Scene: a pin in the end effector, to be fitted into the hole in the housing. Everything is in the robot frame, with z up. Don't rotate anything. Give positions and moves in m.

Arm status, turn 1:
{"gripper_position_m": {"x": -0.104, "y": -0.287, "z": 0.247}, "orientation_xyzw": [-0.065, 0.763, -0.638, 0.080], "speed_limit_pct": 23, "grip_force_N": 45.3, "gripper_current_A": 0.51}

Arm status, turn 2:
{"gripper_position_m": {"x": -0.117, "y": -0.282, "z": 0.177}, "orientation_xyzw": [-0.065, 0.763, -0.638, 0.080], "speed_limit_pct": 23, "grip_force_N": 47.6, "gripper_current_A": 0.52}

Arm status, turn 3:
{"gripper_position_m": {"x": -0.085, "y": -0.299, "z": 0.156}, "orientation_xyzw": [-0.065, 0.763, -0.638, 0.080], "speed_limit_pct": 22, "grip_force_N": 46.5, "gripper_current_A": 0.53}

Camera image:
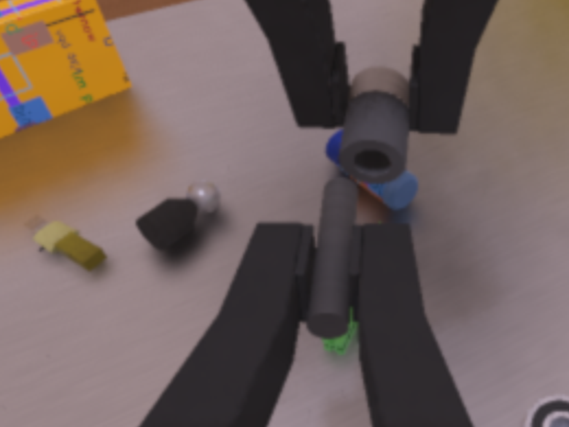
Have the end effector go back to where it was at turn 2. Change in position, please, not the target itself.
{"x": -0.032, "y": 0.017, "z": 0.021}
